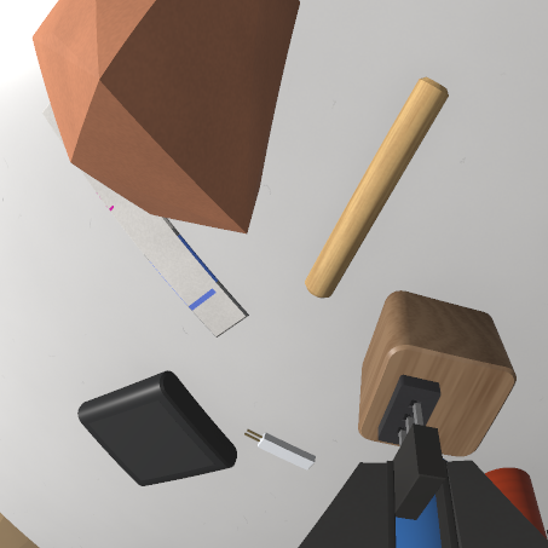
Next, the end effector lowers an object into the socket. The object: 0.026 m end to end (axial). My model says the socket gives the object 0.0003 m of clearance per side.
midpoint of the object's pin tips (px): (409, 419)
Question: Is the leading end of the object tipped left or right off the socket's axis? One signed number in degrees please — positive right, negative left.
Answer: -1
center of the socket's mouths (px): (408, 418)
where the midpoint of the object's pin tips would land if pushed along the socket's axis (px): (409, 414)
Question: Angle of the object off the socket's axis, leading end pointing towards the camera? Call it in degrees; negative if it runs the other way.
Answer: 1
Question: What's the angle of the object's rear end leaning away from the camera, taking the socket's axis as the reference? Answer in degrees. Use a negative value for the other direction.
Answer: 1
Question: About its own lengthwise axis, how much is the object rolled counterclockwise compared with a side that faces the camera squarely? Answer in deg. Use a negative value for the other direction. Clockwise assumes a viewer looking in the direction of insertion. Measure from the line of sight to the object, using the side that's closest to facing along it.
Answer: -25
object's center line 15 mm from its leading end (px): (413, 462)
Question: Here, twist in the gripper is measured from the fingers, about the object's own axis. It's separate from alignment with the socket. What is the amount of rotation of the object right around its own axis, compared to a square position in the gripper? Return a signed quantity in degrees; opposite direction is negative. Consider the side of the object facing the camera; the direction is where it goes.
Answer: 19
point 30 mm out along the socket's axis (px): (414, 509)
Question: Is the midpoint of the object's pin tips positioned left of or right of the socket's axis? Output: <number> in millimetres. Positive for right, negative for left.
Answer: 0.2
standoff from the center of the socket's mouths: 1.9 mm
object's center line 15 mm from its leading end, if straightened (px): (412, 461)
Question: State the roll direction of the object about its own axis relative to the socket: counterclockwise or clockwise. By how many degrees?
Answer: 2° clockwise
